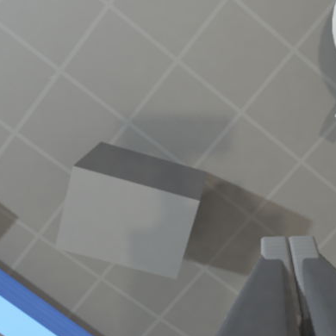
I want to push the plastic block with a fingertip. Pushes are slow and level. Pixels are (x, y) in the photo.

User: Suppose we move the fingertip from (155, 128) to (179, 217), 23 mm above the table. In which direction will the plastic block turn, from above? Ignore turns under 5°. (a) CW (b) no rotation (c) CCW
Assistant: a

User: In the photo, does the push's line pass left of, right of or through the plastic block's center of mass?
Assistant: Right of it

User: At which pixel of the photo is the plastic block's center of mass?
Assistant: (136, 207)

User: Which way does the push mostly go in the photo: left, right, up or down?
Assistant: down
